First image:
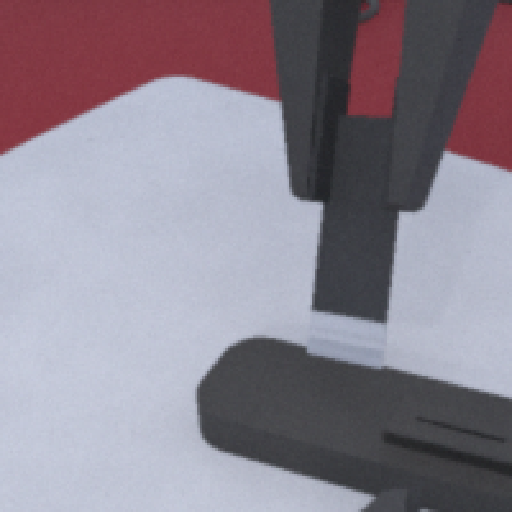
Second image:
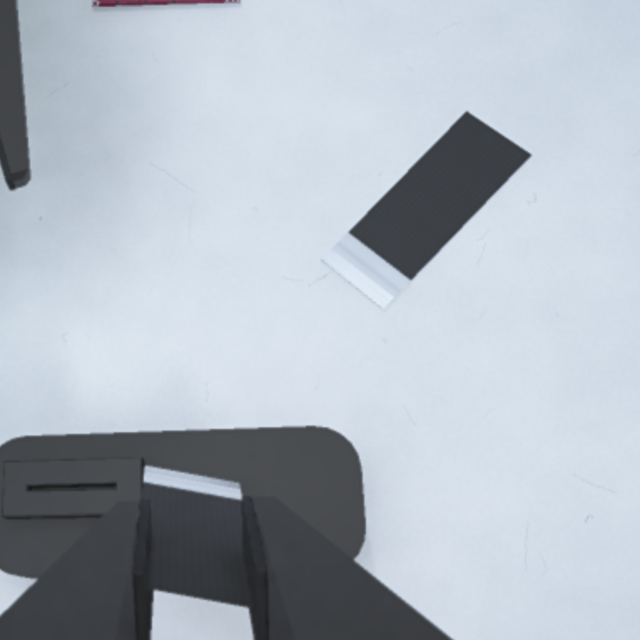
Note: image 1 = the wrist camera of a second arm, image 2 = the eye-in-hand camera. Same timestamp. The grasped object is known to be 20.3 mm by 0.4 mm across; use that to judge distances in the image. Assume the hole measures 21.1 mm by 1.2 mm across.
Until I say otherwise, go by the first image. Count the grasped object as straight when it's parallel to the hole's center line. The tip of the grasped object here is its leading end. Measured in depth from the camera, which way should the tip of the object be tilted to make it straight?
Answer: Away from the camera

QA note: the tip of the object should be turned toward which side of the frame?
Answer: Right

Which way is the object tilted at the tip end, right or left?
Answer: Left

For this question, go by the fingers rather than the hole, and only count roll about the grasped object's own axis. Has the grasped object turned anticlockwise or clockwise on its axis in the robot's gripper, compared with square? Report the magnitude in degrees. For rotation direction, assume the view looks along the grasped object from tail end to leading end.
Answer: 13.0° clockwise

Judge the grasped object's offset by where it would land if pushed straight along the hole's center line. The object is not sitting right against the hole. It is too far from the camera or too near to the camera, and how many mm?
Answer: Too far from the camera, by 8.3 mm.

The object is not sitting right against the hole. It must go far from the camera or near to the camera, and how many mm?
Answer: Near to the camera, by 8.3 mm.

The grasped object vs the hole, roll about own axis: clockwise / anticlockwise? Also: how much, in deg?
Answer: 13.0° clockwise
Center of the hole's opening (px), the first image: (461, 429)
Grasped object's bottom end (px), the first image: (343, 360)
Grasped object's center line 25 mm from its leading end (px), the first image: (355, 251)
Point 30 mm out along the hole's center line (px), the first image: (473, 323)
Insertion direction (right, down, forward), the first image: [-0.05, 0.78, 0.62]
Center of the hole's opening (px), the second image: (71, 486)
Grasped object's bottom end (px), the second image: (191, 475)
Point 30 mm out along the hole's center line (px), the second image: (36, 462)
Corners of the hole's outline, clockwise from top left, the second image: (27, 485), (116, 483), (115, 488), (27, 490)
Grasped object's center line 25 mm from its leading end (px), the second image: (193, 519)
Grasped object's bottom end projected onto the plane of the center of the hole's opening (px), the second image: (196, 484)
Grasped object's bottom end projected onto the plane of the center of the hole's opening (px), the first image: (342, 397)

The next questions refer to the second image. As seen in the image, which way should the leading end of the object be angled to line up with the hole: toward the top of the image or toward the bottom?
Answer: bottom

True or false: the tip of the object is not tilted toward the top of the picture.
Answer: False

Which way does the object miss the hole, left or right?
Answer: right

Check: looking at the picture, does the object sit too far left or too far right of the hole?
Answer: Too far right
